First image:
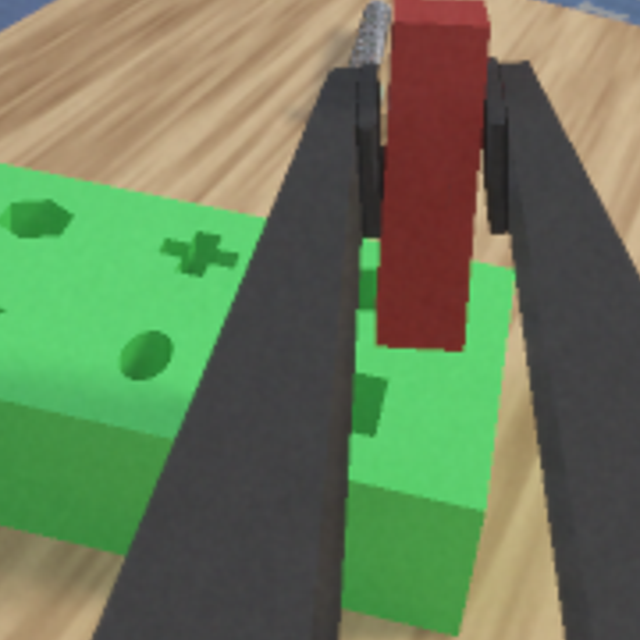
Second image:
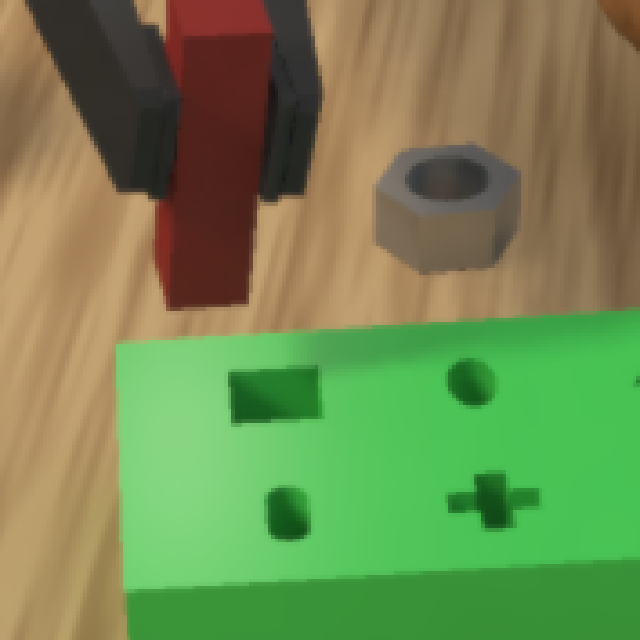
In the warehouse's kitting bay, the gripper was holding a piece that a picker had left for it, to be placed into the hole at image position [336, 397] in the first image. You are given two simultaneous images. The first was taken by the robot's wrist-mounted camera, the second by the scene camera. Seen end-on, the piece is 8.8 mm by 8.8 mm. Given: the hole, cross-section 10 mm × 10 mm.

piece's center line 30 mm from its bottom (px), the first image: (438, 44)
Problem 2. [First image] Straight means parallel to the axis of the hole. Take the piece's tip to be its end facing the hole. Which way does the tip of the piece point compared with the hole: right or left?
Right
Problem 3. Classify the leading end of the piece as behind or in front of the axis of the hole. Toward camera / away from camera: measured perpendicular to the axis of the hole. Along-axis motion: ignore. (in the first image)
in front
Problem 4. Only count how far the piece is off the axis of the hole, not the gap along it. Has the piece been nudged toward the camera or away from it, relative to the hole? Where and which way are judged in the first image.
Toward it
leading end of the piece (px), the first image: (418, 327)
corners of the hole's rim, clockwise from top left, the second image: (227, 371), (318, 365), (324, 418), (231, 424)
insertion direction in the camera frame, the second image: [0.06, 0.72, 0.69]
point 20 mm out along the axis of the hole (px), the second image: (270, 234)
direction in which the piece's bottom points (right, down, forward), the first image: [-0.04, 0.95, 0.31]
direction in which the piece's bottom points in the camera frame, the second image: [-0.05, 0.65, 0.76]
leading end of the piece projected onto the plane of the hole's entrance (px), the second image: (206, 384)
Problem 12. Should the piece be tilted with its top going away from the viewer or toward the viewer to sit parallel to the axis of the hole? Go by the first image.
toward
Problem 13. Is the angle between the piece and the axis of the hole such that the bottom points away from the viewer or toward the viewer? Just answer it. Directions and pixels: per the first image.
toward
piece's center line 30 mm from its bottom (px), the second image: (217, 37)
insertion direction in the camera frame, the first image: [-0.11, 0.90, 0.42]
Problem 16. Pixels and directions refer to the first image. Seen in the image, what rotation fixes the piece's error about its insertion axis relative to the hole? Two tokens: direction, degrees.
clockwise 8
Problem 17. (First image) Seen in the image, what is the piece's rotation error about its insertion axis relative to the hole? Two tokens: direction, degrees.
anticlockwise 8
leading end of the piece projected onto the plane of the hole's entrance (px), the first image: (400, 429)
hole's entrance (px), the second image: (275, 394)
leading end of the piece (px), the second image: (201, 281)
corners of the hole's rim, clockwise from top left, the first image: (300, 360), (389, 379), (374, 437), (281, 416)
